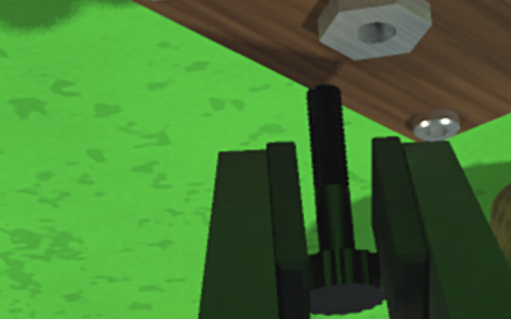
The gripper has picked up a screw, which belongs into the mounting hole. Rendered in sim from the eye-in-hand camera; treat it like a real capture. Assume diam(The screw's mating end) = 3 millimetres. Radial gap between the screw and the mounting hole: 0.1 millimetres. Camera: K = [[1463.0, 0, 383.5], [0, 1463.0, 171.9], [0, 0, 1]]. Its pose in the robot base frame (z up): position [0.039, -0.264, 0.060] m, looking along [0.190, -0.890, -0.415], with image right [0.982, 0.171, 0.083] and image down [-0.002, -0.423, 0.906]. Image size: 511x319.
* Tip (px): [323, 91]
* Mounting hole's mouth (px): [375, 32]
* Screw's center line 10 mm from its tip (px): [333, 203]
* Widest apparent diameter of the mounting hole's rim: 42 px
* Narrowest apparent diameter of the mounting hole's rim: 21 px
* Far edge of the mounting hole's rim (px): [375, 43]
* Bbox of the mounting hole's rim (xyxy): [354, 22, 396, 43]
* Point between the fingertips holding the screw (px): [333, 182]
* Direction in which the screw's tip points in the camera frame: [-0.09, -0.91, 0.41]
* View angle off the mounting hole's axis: 60 degrees
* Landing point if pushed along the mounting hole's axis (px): [322, 78]
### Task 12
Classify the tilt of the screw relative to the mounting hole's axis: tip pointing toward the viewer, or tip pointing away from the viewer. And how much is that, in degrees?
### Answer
0 degrees
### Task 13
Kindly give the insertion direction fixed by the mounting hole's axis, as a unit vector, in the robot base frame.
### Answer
[0.00, 0.00, -1.00]
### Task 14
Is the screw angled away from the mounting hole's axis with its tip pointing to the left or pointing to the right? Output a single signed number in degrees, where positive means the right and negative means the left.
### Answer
-1
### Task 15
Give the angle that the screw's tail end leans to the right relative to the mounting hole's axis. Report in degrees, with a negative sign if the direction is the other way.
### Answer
1
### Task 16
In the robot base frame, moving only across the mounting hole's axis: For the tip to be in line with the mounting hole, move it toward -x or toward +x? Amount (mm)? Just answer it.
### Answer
3.2 mm +x
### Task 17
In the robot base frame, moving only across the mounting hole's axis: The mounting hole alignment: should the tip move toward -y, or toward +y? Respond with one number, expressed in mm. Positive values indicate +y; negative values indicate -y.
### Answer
7.6
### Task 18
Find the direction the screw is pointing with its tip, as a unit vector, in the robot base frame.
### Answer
[-0.01, 0.00, -1.00]
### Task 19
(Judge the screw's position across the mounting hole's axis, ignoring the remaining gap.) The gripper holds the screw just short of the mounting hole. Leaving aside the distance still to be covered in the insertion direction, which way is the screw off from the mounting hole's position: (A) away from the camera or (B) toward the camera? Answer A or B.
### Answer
A
